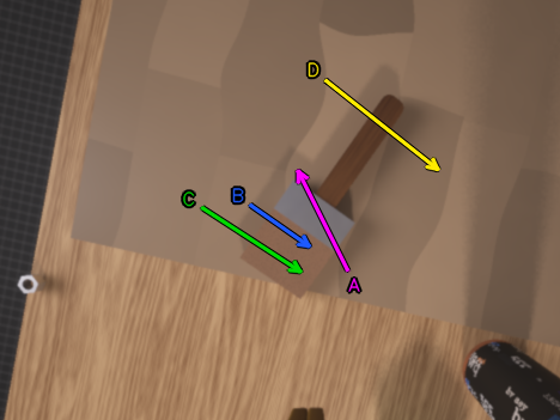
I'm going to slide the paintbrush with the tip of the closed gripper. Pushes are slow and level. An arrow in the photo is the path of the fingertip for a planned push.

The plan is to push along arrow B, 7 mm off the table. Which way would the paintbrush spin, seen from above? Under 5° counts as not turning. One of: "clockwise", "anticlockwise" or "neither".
anticlockwise
